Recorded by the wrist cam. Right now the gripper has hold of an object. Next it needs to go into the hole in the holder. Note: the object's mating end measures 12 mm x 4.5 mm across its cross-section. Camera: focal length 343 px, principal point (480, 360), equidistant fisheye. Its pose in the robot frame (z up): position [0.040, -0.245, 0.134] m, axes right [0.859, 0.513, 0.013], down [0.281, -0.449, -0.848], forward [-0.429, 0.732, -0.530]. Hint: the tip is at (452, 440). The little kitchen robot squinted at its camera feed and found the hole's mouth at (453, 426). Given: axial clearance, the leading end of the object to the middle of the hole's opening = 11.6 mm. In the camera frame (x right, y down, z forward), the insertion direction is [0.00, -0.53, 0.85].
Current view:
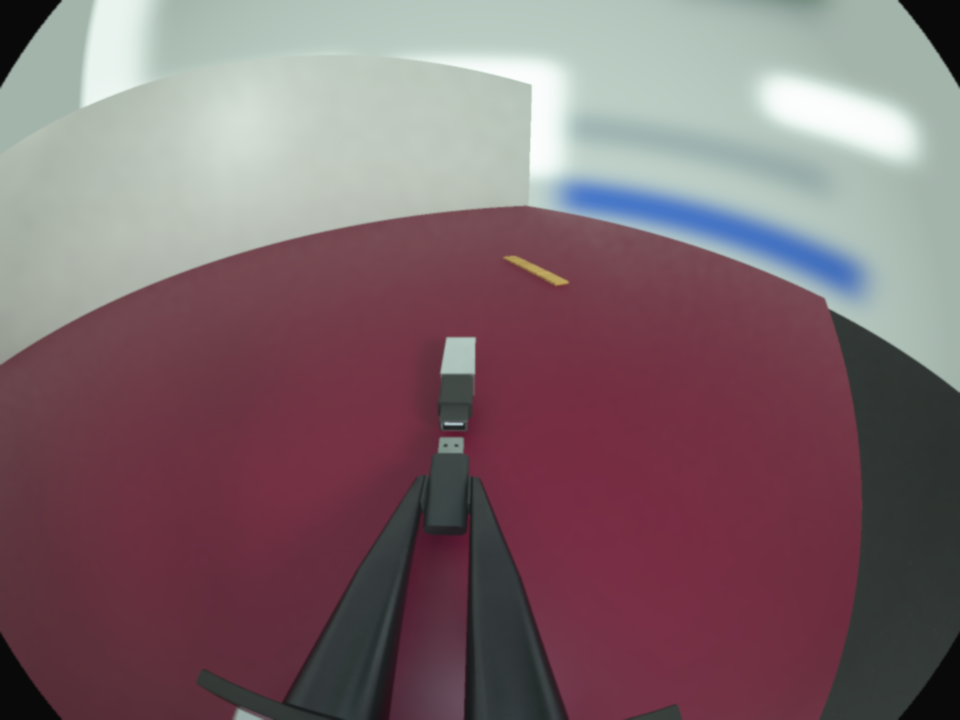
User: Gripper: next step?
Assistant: Shift the object 0.11 cm further from the camera. Then slide it straight in.
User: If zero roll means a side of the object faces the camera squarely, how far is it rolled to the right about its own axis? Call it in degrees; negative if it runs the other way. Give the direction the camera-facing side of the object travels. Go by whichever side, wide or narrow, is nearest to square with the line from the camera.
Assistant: -6
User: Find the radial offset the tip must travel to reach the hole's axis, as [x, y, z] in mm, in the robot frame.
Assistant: [0.1, 0.1, -1.1]
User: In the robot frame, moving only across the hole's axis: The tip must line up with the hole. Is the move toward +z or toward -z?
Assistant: -z
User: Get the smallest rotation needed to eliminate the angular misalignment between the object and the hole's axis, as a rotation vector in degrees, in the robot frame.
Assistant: [0, 0, 0]
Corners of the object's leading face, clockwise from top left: (439, 437), (463, 437), (464, 443), (440, 443)
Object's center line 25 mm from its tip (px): (448, 479)
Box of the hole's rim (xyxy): [441, 422, 465, 430]
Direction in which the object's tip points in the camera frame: [0.00, -0.53, 0.85]
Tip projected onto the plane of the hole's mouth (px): (453, 424)
